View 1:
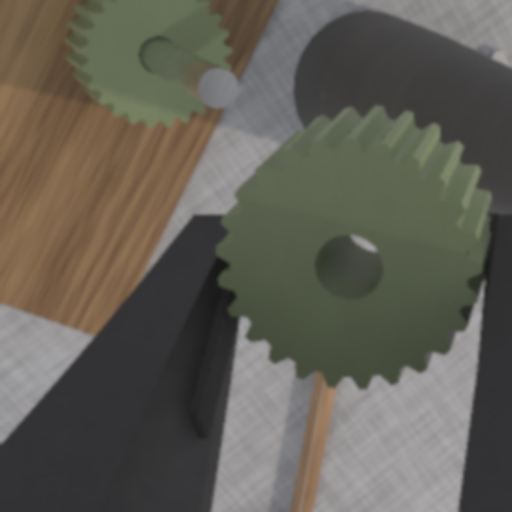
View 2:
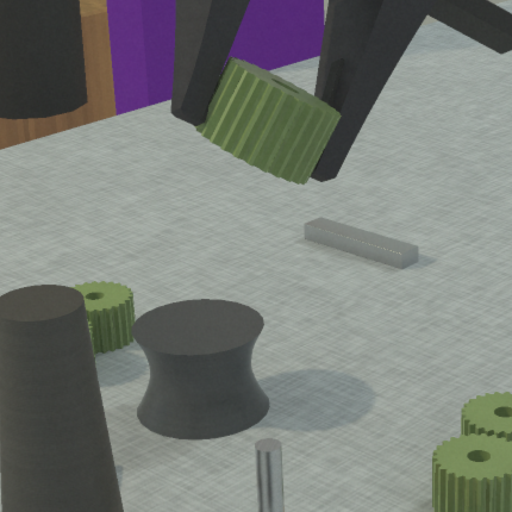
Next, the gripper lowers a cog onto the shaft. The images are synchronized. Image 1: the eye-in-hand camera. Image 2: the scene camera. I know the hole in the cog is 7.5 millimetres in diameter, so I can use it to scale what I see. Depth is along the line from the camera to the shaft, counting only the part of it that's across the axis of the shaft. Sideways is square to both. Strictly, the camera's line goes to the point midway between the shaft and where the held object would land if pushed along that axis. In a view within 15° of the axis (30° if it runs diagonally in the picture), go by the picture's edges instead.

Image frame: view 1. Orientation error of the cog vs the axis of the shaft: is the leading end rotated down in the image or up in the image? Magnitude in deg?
up, 18 degrees
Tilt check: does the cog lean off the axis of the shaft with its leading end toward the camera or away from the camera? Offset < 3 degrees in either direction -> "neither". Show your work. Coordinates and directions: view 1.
Leading end at (376, 222)
10 mm back along its center line: (362, 245)
If it were straight, that would be at (407, 241)
The difference has a component of 31.5 px toward the camera
At about 7.78 px/mm, that's 31.5 / 7.78 = 4.0 mm
Its rear end leans asin(4.0 / 10) = 24° that way, so its leading end points away from the camera
Final answer: away
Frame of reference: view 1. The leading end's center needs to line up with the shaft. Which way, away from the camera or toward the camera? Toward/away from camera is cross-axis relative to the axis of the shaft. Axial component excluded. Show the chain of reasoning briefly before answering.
View 1: leading end at (376, 222), shaft at (218, 88)
View 2: leading end at (250, 154), shaft at (268, 444)
Let g be the gap along the axis, d the offset away from view 1's camera, and s the offset downward in view 1
s ≈ 5.0 mm
In view 1 it looks 24.1 mm out along the axis: 0.29 g + 0.96 d - 0.04 s = 24.1
In view 2 it looks 68.4 mm out along the axis: 0.87 g + 0.18 d + 0.46 s = 68.4
Solving: g = 75.5 mm, d = 2.5 mm
Final answer: toward
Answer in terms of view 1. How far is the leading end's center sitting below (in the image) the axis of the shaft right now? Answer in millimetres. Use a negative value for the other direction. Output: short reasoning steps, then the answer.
Leading end at (376, 222), shaft at (218, 88)
Gap along the axis ≈ 75.5 mm
Pushed straight on, it lands at (217, 121)
Its miss has a component of 29.5 px down in the image
Scale that way ≈ 5.86 px/mm
Offset = 29.5 / 5.86 = 5.0 mm
Final answer: 5.0
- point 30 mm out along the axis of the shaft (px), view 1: (270, 116)
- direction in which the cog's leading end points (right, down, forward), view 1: [0.00, -0.29, 0.96]
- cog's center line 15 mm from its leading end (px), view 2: (279, 98)
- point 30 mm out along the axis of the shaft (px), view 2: (262, 338)
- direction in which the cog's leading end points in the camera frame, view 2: [-0.47, 0.86, 0.18]
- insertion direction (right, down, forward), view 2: [0.00, 0.91, 0.42]
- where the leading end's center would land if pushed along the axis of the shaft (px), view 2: (264, 434)
